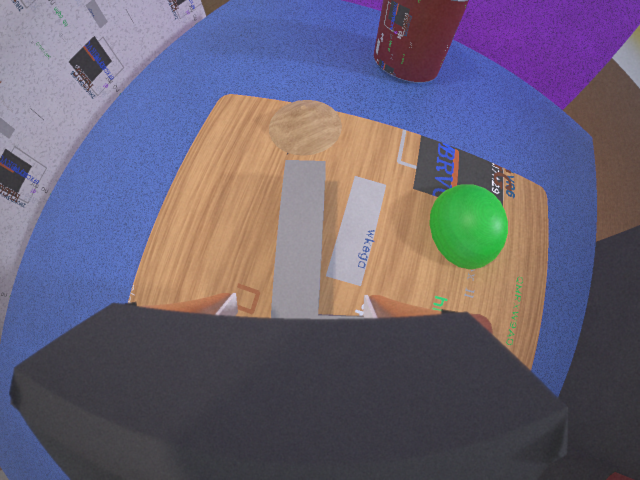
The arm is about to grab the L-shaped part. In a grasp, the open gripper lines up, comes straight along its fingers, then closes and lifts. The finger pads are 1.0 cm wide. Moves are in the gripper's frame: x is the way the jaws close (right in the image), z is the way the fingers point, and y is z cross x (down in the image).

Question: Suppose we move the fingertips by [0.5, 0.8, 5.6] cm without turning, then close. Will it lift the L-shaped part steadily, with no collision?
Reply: Yes

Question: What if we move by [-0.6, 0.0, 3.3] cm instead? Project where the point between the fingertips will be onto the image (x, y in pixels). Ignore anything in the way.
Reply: [292, 280]

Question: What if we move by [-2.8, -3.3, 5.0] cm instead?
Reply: [259, 218]
